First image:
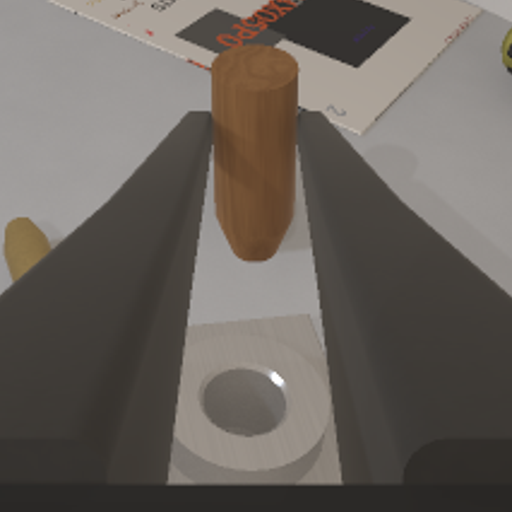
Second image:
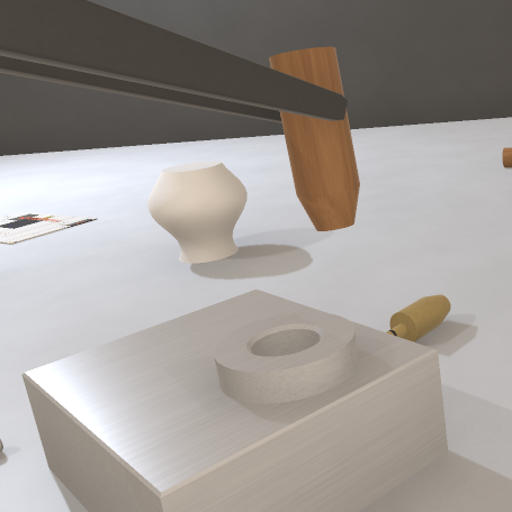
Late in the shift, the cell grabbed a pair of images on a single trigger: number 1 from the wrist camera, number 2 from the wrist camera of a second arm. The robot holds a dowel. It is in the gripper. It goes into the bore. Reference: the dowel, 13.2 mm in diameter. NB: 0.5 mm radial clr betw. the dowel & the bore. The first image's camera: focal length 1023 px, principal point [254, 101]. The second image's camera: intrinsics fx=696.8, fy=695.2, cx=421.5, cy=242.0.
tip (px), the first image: [254, 246]
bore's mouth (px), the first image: [245, 397]
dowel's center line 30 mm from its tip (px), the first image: [254, 97]
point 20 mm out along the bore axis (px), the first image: [258, 311]
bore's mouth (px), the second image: [285, 339]
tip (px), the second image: [335, 226]
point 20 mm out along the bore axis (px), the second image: [269, 246]
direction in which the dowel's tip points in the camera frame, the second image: [0.16, 0.97, 0.19]
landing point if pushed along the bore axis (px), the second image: [348, 318]
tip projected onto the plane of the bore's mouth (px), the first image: [241, 332]
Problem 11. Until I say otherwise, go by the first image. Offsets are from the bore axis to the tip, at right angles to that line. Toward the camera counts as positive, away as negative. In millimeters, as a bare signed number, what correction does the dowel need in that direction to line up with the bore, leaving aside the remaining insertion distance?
14
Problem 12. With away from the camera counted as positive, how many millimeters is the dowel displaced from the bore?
14 mm
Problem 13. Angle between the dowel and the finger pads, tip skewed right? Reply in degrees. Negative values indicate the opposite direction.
0
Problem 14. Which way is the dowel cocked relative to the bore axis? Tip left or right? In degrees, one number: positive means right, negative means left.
6
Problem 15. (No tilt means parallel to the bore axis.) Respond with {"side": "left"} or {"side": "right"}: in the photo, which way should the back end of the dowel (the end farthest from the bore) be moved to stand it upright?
{"side": "right"}
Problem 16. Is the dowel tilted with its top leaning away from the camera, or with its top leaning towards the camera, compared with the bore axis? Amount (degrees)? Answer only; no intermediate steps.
towards, 1 degree
